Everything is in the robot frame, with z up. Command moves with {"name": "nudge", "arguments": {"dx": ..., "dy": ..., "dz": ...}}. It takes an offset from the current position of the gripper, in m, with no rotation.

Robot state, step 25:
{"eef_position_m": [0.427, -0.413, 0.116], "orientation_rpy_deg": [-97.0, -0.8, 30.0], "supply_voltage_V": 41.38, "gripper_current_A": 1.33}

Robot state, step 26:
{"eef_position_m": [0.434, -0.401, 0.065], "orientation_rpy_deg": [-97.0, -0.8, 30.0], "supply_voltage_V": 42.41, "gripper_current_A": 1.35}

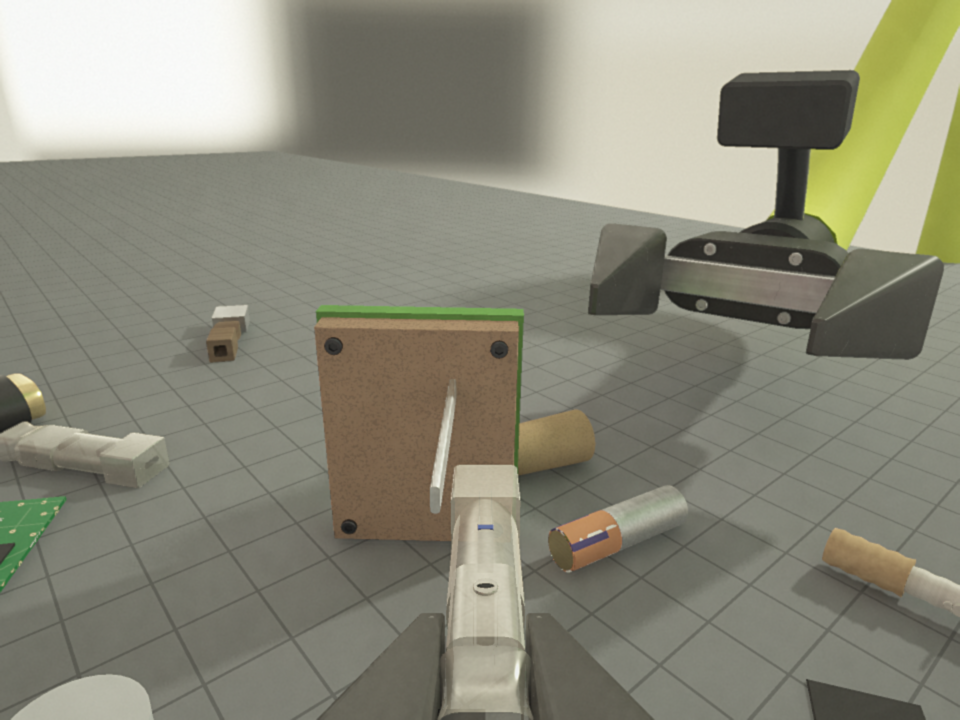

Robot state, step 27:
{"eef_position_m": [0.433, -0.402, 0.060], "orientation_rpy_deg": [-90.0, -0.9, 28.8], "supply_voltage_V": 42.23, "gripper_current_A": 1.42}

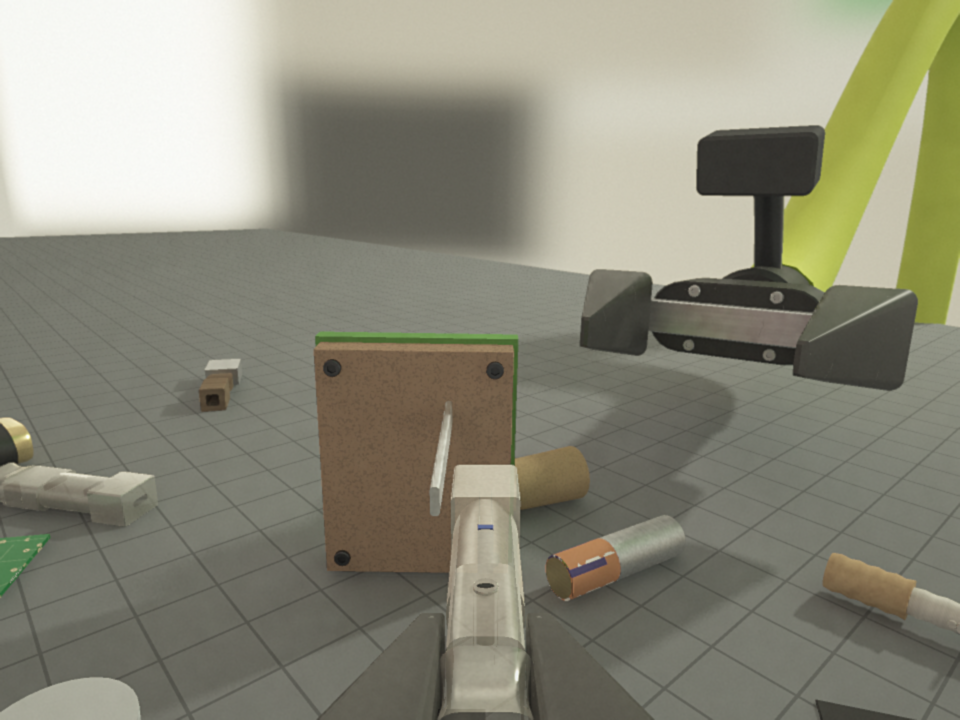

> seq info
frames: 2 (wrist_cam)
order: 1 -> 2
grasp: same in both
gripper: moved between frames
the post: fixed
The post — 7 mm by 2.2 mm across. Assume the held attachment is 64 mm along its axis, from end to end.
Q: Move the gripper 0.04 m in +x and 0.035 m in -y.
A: {"name": "nudge", "arguments": {"dx": 0.040, "dy": -0.035, "dz": 0.000}}

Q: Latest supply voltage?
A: 42.23 V

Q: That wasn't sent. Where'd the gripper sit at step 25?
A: [0.427, -0.413, 0.116]
